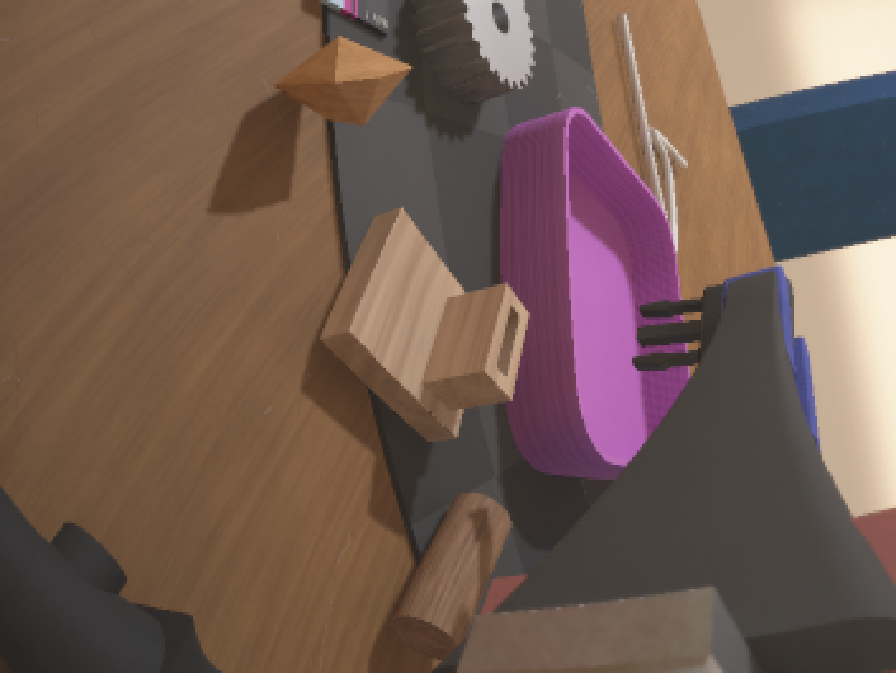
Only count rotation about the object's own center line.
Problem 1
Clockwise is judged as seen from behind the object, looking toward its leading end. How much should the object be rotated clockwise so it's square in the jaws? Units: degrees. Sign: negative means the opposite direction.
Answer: +27
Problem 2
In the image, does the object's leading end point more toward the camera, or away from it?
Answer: away
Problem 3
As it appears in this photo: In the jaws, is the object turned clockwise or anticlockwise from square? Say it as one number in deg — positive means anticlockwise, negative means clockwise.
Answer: +27
